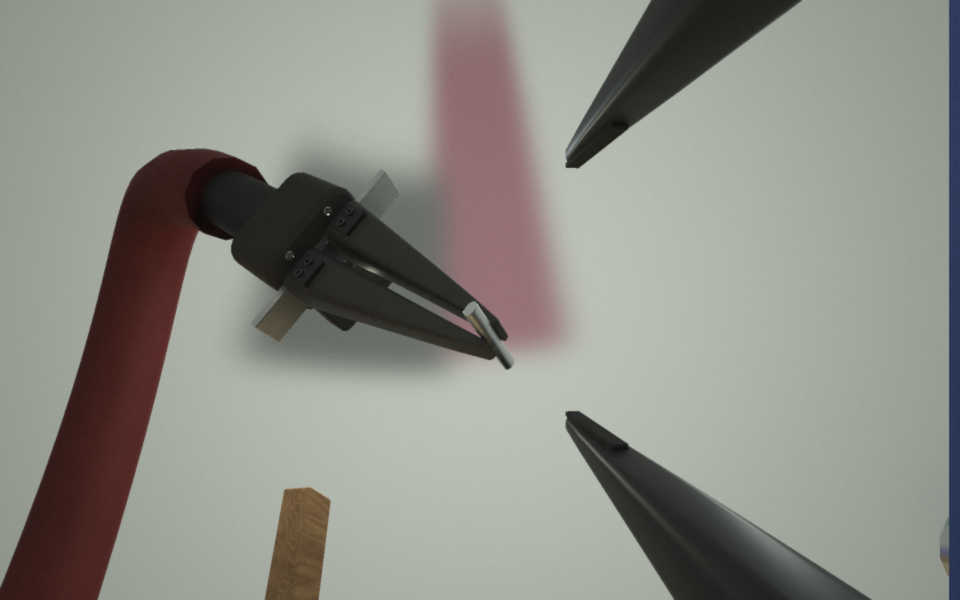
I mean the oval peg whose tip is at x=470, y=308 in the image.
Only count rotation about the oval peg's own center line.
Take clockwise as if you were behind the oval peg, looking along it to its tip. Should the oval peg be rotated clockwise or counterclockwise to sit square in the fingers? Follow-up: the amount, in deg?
Clockwise, 3°
